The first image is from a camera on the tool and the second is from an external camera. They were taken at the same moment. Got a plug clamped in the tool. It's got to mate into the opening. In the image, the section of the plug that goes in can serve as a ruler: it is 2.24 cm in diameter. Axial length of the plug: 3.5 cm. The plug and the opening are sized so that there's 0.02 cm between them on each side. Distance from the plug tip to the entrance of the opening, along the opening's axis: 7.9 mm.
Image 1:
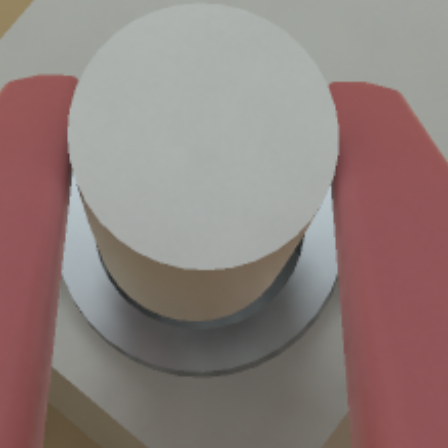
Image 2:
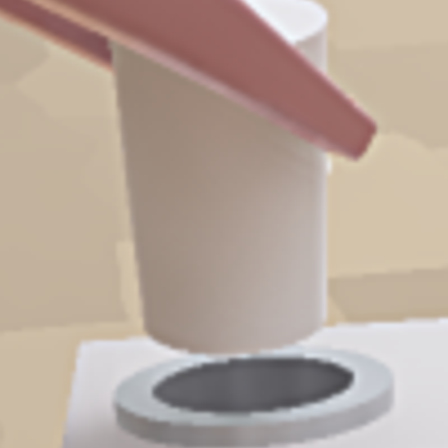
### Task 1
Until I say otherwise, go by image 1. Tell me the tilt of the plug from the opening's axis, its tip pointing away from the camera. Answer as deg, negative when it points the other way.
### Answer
5
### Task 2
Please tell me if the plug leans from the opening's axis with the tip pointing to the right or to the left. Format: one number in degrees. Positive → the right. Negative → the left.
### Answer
-5
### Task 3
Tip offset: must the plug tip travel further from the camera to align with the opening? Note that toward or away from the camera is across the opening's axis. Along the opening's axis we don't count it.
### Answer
Yes
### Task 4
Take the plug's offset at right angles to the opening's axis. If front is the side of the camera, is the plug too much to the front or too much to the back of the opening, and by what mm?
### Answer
Too much to the front, 1.9 mm.
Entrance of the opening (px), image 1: [198, 222]
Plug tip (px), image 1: [193, 220]
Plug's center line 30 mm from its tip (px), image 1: [201, 146]
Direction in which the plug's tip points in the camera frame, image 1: [0.02, 0.43, 0.90]
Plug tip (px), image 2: [234, 320]
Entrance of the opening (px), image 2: [253, 384]
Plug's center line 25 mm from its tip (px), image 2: [222, 108]
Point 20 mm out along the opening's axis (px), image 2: [241, 211]
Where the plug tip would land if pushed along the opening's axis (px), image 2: [239, 388]
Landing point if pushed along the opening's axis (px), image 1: [198, 240]
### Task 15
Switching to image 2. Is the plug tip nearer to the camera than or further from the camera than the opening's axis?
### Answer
Nearer
